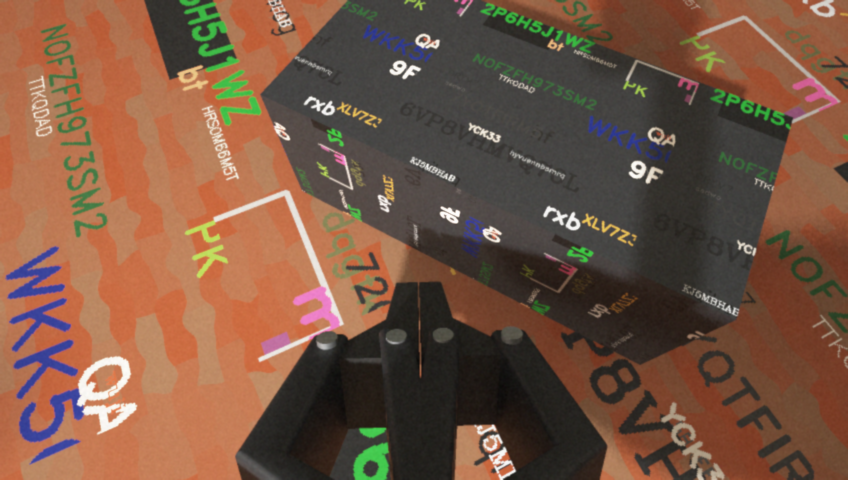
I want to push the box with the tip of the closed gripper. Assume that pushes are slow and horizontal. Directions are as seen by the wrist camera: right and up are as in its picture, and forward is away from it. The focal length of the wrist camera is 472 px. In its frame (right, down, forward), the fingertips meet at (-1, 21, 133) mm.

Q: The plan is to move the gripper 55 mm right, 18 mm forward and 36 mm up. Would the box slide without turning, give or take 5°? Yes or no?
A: No
